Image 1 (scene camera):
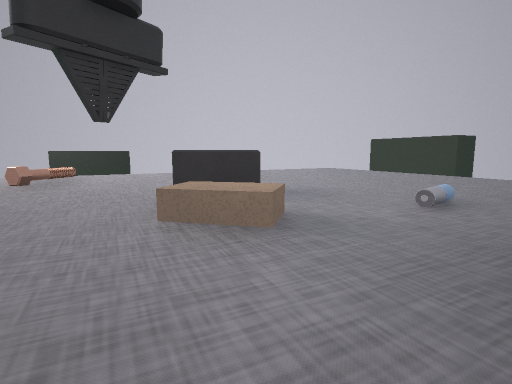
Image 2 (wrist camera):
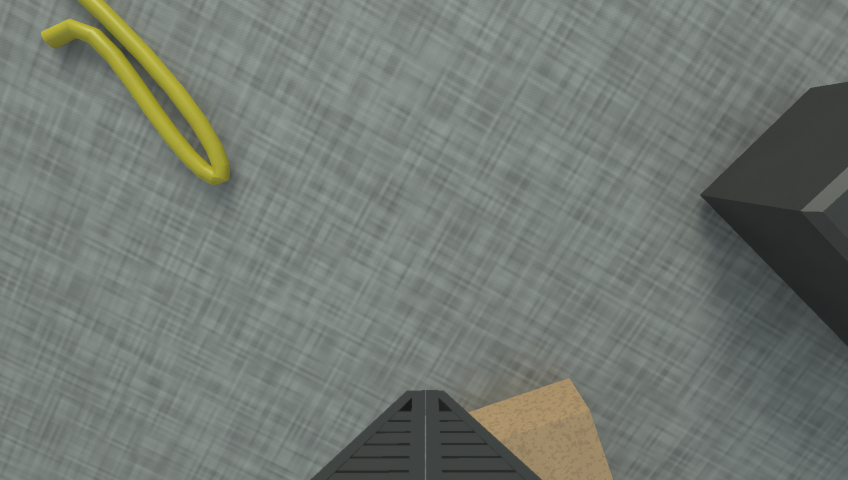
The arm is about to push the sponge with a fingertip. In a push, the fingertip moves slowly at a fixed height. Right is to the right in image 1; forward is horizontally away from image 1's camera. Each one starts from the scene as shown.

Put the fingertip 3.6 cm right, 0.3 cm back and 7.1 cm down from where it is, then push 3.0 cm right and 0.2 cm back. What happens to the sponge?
It slides along with almost no turn.

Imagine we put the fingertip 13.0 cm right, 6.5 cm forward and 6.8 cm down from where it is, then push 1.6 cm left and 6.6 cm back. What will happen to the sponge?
It slides, and turns clockwise by about 20° (seen from above).

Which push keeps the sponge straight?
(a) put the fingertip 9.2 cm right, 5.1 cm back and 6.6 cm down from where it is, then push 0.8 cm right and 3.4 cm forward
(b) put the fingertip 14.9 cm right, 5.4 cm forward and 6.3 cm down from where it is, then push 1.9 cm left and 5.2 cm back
(a)
